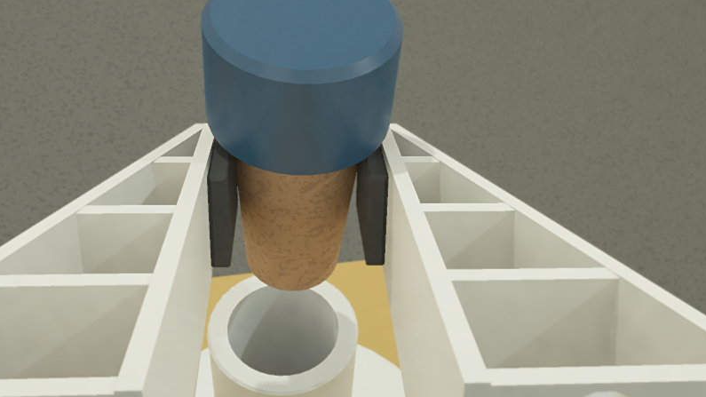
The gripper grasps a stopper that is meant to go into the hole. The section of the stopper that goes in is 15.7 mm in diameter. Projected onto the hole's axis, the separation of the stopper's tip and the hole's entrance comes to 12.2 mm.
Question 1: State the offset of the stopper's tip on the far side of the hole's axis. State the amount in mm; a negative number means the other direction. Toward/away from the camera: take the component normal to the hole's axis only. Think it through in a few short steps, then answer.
Tip at x=292, y=254, hole at x=283, y=327
Gap along the axis ≈ 12.2 mm
Pushed straight in, it lands at x=292, y=306
Its miss has a component of 21.1 px further from the camera
Scale that way ≈ 5.47 px/mm
Offset = 21.1 / 5.47 = 3.9 mm
So: 3.9
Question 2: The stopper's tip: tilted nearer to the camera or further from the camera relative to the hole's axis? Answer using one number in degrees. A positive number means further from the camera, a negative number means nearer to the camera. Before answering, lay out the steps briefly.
Tip at x=292, y=254
30 mm back along its center line: x=300, y=89
If it were straight, that would be at x=293, y=89
The difference has a component of 0.1 px nearer to the camera
At about 5.46 px/mm, that's 0.1 / 5.46 = 0.0 mm
Its tail end leans asin(0.0 / 30) = 0° that way
So: 0
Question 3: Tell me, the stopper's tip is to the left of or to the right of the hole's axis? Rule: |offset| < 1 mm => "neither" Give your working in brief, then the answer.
Tip at x=292, y=254, hole at x=283, y=327
Gap along the axis ≈ 12.2 mm
Pushed straight in, it lands at x=292, y=306
Its miss has a component of 8.8 px to the right
Scale that way ≈ 6.68 px/mm
Offset = 8.8 / 6.68 = 1.3 mm
So: Right
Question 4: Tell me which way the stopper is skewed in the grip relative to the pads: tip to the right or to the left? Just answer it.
Left
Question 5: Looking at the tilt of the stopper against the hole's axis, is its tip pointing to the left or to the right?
Left
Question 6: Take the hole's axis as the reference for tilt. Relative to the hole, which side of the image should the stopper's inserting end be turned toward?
Right
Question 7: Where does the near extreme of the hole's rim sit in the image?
x=283, y=375
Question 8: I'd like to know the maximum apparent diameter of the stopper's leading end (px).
91 px
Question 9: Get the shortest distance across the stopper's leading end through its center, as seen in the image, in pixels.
70 px
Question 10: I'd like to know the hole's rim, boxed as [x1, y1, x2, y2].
[227, 283, 338, 375]
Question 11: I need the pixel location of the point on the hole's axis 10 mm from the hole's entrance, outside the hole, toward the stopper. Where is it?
x=283, y=286
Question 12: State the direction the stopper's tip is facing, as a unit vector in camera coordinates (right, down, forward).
[-0.09, 0.70, 0.71]
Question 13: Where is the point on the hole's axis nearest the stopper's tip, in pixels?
x=282, y=276
